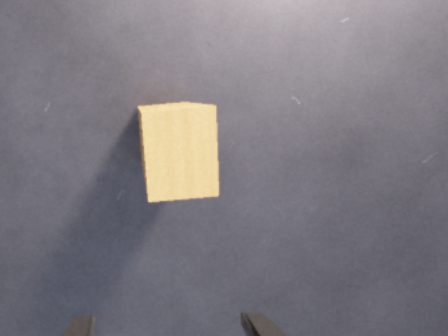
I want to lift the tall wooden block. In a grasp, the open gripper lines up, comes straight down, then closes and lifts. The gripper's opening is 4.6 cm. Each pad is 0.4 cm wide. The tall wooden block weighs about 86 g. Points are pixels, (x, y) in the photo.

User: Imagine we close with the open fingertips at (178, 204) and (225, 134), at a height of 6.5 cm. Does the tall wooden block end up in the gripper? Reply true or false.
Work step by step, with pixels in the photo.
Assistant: Way in: clear.
The fingers overlap it by 4.5 cm from their tips.
They meet a corner or a slope.
That's too steep for friction to hold.
Answer: false
